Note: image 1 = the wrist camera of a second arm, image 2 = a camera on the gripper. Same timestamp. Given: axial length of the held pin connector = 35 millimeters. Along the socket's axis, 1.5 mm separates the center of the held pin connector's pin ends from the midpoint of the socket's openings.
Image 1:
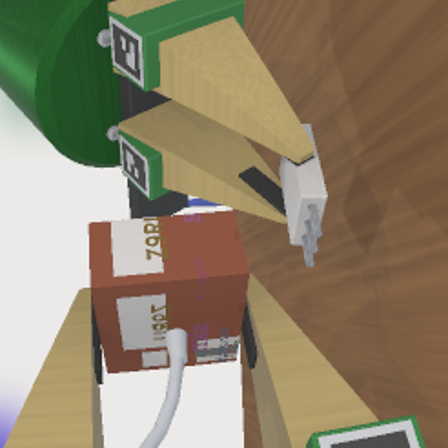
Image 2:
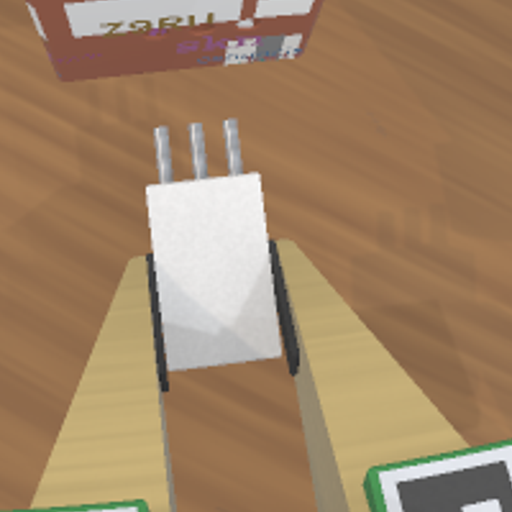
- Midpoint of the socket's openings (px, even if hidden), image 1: (166, 271)
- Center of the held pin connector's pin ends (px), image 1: (313, 249)
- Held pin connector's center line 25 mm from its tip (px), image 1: (299, 172)
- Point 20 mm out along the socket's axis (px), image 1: (157, 203)
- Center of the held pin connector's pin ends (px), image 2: (194, 124)
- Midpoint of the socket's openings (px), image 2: (202, 29)
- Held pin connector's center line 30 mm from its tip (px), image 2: (219, 329)
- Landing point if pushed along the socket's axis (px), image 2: (193, 114)
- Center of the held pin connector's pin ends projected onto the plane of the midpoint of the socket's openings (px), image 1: (315, 254)

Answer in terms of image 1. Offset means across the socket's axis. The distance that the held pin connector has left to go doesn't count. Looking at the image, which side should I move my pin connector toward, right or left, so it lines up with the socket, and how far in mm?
Left, 31.9 mm

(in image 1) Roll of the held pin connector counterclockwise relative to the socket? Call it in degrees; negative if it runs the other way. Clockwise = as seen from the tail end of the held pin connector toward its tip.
0

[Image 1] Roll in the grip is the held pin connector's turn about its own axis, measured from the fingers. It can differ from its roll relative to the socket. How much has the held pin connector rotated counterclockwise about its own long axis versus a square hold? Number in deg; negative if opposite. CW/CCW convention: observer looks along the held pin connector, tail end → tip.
0

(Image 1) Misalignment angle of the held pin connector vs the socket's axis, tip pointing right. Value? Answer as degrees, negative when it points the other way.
-7

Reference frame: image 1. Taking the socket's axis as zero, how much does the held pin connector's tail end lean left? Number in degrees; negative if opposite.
-7

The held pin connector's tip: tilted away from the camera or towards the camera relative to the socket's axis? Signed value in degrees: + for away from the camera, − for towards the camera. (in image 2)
-7

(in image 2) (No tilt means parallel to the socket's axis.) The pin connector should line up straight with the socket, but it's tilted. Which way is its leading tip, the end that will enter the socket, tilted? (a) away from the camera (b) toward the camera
b
